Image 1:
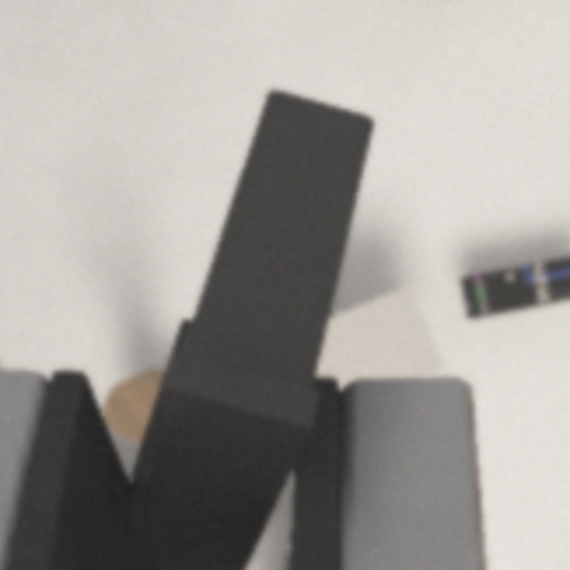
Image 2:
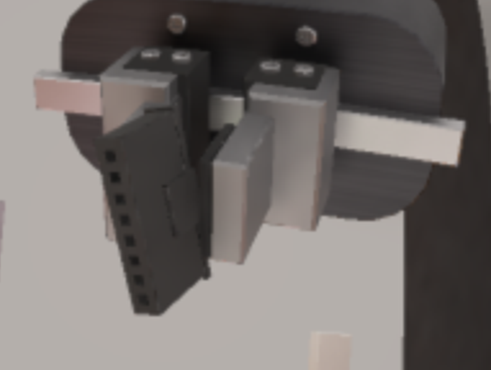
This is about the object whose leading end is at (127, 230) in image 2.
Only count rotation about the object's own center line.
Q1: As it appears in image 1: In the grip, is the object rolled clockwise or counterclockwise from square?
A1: clockwise
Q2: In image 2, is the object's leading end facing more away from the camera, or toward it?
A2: toward
